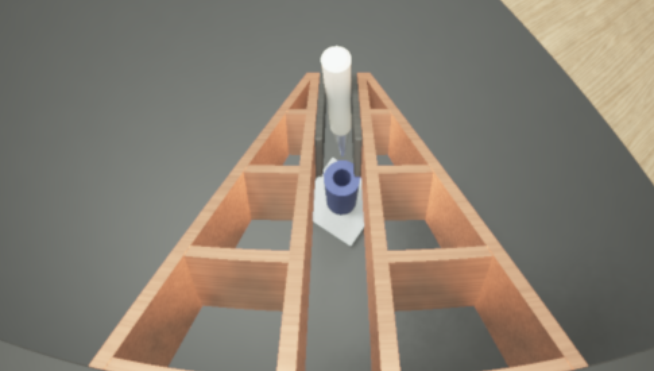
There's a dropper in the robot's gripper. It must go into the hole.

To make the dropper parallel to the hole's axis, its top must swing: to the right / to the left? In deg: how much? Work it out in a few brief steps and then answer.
Leading end at [342, 154]
50 mm back along its center line: [339, 112]
If it were straight, that would be at [344, 106]
The difference has a component of 4.0 px to the left
At about 2.92 px/mm, that's 4.0 / 2.92 = 1.4 mm
Its top leans asin(1.4 / 50) = 2° that way, so its leading end points to the right
Final answer: right, 2°
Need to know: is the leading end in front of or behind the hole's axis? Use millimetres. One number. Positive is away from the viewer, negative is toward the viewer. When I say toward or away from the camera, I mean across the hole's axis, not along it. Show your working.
Leading end at [342, 154], hole at [341, 177]
Gap along the axis ≈ 10.5 mm
Pushed straight in, it lands at [342, 162]
Its miss has a component of 15.6 px away from the viewer
Scale that way ≈ 2.04 px/mm
Offset = 15.6 / 2.04 = 7.6 mm
Final answer: 7.6
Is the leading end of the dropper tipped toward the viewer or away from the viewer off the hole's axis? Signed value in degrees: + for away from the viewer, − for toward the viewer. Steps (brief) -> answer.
If it were straight, the dropper would be seen about 19° from end-on
It's seen about 17° from end-on
Its top leans 19 - 17 = 2° toward the viewer, so its leading end points away from the viewer
Final answer: 2
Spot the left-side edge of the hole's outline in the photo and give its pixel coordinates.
[332, 177]
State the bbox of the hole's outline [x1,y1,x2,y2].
[332, 168, 351, 186]
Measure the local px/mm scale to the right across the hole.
2.2
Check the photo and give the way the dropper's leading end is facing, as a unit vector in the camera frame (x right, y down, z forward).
[0.03, 0.44, 0.90]
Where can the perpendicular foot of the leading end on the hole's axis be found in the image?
[342, 171]
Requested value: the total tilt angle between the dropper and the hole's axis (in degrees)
3°
